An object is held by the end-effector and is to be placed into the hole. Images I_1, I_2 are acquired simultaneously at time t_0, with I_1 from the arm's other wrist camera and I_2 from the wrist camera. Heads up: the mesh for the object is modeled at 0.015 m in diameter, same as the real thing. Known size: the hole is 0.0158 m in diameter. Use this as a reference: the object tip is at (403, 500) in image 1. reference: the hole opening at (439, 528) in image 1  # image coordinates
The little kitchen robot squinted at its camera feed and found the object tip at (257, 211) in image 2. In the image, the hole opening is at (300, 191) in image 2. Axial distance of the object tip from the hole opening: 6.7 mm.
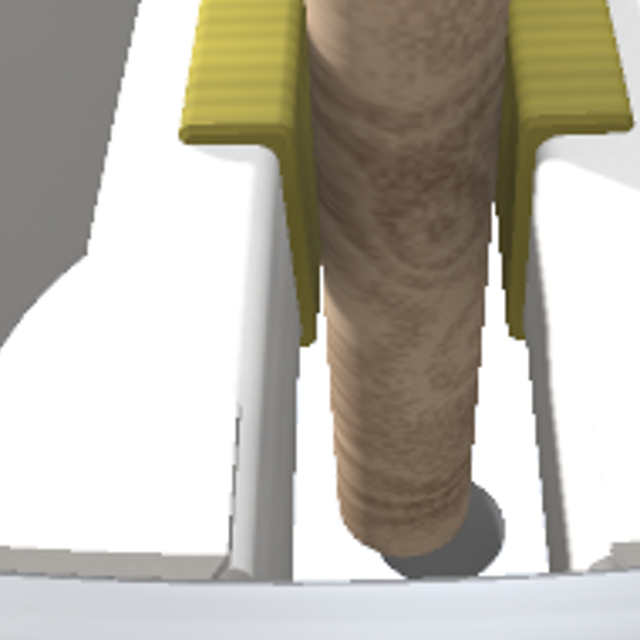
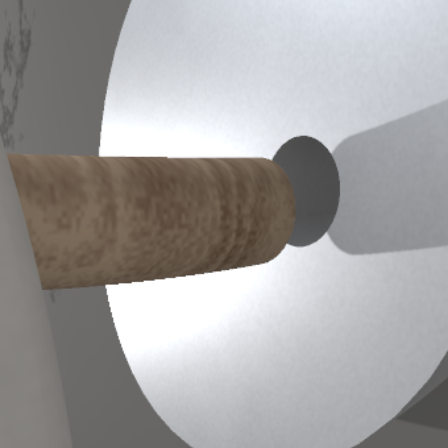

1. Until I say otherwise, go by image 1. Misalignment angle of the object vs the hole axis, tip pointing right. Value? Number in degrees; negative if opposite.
-1.5
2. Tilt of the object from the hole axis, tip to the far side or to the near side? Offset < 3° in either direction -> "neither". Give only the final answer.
neither
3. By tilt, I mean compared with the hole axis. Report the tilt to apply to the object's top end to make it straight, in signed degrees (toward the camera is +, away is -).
-1.7°
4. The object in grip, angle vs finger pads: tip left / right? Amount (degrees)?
1.6° left
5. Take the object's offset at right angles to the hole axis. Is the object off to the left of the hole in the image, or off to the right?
It's off to the left.
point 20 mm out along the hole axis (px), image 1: (439, 436)
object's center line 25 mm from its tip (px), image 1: (404, 377)
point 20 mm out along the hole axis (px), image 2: (208, 195)
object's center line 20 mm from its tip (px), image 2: (157, 218)
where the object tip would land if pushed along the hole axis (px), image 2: (284, 209)
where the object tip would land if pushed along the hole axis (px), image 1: (404, 528)
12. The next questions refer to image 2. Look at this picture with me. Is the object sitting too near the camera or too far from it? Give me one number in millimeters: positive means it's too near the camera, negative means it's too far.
-3 mm
